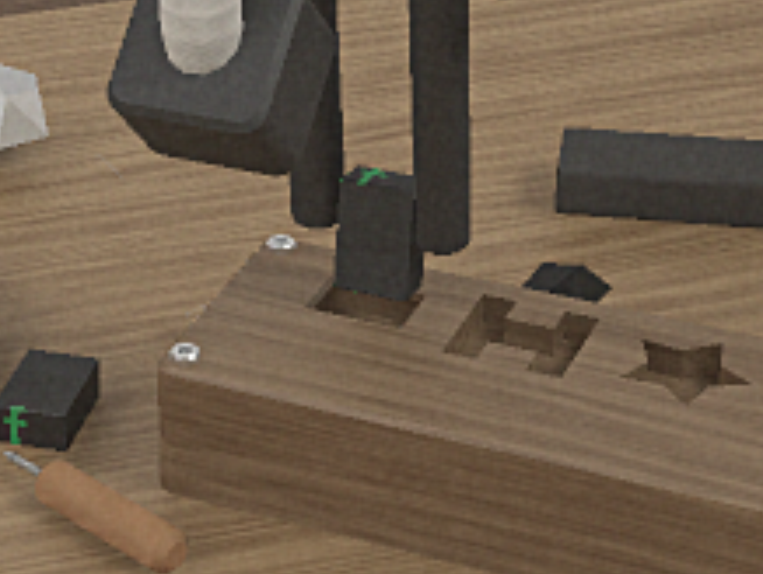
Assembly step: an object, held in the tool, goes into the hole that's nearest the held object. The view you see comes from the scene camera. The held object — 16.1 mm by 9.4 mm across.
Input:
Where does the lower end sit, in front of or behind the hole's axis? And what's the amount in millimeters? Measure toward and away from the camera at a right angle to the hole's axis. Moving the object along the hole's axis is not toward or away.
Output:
in front, 2.7 mm

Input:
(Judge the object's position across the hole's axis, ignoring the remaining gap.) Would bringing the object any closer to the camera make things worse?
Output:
Yes

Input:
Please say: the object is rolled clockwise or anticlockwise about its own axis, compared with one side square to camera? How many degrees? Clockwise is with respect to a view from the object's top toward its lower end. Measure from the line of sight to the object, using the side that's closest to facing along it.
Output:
clockwise, 19.5 degrees

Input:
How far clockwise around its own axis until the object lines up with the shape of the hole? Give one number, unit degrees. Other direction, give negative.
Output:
0.0

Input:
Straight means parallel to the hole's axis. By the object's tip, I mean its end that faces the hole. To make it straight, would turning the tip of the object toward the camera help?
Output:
No

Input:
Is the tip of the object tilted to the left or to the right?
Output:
The tip is tilted to the left.

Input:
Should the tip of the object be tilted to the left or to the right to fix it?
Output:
The tip should be tilted to the right.
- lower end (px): (377, 287)
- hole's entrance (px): (365, 301)
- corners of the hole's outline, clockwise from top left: (333, 278), (419, 296), (398, 325), (311, 306)
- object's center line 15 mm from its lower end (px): (382, 220)
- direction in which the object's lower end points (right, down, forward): [-0.03, 0.93, 0.36]

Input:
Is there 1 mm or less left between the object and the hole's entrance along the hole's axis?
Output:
no
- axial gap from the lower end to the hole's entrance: 5.0 mm
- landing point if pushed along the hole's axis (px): (377, 308)
